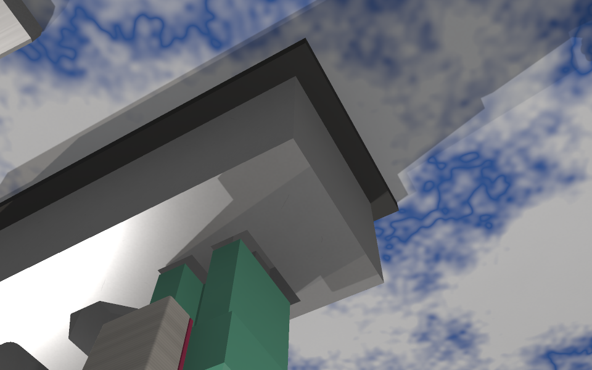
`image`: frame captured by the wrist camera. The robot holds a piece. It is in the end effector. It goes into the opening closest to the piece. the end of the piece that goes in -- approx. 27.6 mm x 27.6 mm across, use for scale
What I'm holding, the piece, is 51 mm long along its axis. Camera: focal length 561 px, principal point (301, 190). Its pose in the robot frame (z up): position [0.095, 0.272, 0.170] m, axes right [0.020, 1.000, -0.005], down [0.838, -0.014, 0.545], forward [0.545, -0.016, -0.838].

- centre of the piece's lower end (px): (226, 286)
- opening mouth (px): (230, 285)
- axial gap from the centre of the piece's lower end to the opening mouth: 1.3 mm
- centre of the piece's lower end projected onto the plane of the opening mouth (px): (226, 283)
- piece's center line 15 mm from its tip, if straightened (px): (219, 325)
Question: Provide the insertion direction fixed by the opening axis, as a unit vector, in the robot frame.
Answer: [0.00, 0.00, -1.00]
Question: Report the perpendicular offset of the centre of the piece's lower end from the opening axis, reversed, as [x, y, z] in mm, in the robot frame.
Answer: [0.8, 1.1, 0.0]
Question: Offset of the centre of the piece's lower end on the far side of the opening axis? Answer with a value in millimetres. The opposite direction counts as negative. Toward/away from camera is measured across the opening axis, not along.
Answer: -0.6
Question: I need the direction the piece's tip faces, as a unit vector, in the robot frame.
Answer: [0.00, 0.00, -1.00]
